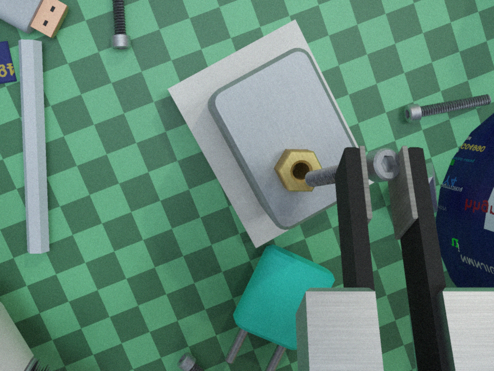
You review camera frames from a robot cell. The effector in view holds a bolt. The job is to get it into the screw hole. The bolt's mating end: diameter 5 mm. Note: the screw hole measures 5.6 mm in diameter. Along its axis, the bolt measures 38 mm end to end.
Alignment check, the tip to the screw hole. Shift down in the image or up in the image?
up

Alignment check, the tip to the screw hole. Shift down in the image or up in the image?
up

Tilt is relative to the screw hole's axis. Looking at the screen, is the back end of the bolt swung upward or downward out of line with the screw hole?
upward

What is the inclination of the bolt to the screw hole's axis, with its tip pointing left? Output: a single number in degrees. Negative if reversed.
15

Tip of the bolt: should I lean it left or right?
Right.

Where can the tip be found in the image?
(311, 179)

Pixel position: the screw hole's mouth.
(301, 171)

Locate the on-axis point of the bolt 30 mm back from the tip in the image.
(369, 167)

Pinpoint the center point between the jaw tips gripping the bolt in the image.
(376, 159)

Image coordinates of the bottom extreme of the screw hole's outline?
(301, 180)

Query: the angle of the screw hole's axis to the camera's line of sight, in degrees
14 degrees

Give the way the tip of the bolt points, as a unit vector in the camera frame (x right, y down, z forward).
[-0.36, 0.08, 0.93]

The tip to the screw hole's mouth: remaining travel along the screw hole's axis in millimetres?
Can't tell exactly from nearly end-on: roughly 0 to 17 mm. A look from the side would help.

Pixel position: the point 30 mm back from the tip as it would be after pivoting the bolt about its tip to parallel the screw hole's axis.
(340, 194)

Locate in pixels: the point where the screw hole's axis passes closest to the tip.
(309, 175)

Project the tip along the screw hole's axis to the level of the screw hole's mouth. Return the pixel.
(304, 175)
